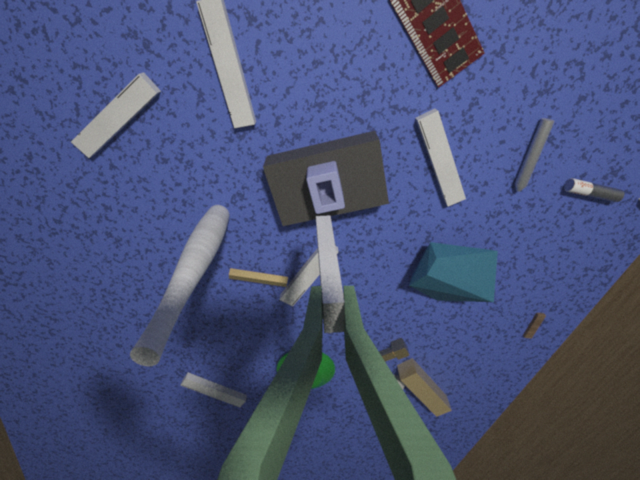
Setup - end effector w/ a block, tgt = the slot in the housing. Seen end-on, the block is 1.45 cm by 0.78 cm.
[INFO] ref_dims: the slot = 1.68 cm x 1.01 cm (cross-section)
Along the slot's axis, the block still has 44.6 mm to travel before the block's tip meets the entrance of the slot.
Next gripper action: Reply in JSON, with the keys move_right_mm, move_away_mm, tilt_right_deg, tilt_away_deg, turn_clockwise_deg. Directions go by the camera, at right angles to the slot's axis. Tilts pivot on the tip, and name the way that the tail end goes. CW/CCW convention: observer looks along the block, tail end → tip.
{"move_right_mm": 2.2, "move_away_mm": -0.5, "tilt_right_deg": -2, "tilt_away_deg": 3, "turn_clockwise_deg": -12}

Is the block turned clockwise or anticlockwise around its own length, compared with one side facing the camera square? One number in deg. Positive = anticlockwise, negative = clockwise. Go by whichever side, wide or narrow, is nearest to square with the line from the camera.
-4

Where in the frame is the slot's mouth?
(326, 193)

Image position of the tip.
(323, 227)

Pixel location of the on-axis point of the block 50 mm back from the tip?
(329, 279)

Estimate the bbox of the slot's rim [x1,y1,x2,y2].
[315, 180, 336, 206]

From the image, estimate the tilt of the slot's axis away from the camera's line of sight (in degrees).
24°

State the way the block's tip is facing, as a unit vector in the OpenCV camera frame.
[-0.05, -0.48, 0.87]

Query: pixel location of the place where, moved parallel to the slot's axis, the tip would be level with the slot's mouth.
(322, 194)

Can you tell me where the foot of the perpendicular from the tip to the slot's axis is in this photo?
(327, 226)
